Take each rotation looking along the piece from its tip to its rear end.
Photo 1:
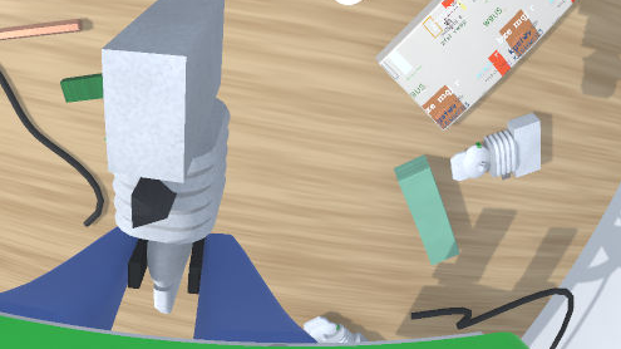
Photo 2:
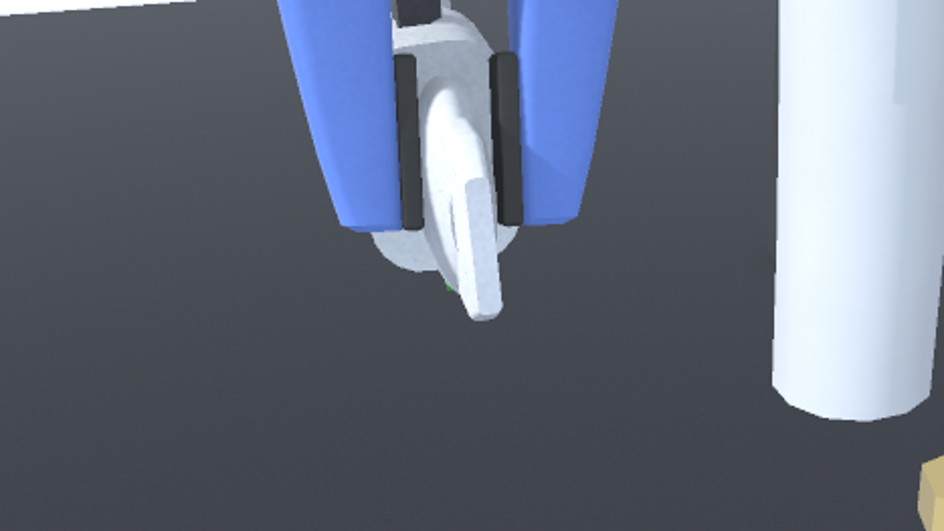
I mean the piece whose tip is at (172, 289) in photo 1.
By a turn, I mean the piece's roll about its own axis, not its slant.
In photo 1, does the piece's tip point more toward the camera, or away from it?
away
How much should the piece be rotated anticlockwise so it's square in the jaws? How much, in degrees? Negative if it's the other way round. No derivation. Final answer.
-7
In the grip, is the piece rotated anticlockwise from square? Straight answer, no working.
yes
